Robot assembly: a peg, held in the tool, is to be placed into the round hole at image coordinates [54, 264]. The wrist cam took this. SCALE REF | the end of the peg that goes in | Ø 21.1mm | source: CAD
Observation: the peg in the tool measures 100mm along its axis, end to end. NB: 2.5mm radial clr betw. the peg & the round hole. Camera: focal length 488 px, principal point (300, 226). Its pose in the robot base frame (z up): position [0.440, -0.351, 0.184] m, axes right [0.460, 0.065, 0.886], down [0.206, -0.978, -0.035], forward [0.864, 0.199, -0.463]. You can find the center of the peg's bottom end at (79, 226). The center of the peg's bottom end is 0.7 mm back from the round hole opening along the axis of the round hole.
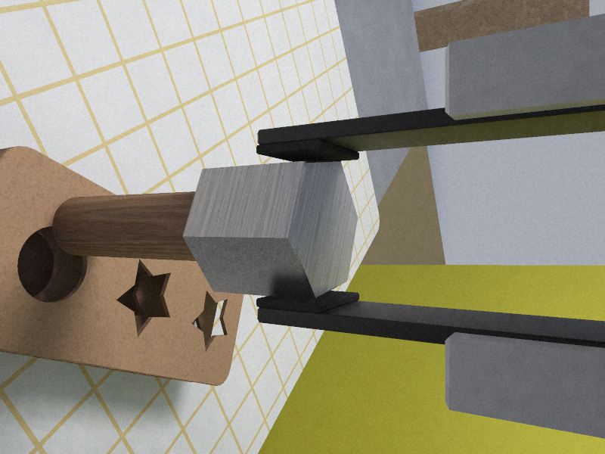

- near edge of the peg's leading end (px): (52, 225)
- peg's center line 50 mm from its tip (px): (183, 226)
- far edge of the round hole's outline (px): (87, 262)
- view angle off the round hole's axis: 35.7°
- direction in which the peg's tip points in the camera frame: [-0.87, 0.00, 0.50]
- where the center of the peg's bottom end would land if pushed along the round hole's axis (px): (78, 226)
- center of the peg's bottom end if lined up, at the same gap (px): (56, 264)
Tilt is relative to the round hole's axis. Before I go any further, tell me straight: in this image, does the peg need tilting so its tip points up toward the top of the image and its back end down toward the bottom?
No
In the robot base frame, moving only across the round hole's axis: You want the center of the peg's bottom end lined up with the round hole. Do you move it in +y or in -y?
-y
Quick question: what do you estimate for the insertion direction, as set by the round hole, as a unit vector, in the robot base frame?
[0.00, 0.00, -1.00]
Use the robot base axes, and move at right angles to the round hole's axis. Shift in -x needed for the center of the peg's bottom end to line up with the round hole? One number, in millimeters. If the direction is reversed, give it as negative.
+6.8
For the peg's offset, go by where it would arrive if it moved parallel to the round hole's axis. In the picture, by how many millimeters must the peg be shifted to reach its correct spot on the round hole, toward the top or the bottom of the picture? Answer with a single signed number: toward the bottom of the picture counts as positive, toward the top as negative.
+13.1 mm
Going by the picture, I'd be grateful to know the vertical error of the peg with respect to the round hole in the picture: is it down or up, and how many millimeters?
Up, 13.1 mm
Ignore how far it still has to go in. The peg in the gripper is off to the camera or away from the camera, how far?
Away from the camera, 9.6 mm.
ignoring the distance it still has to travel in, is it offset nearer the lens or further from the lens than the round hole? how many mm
further from the lens, 9.6 mm
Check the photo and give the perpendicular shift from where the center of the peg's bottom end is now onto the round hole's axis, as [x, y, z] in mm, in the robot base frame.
[-6.8, -14.7, 0.0]
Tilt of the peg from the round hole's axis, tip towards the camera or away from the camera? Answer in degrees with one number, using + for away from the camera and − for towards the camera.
+2.4
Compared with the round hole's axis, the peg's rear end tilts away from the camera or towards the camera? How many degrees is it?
towards, 2.4°
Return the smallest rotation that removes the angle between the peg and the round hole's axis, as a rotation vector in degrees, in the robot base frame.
[-2, 2, 0]
